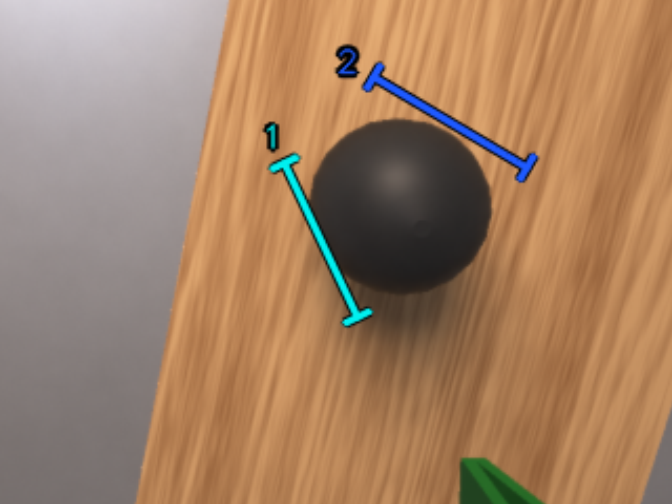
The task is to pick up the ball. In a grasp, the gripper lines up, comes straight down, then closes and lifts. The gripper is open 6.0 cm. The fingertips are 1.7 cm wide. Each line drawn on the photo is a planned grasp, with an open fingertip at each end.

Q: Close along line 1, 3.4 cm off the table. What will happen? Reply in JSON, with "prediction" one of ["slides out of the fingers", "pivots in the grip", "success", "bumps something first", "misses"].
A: {"prediction": "slides out of the fingers"}
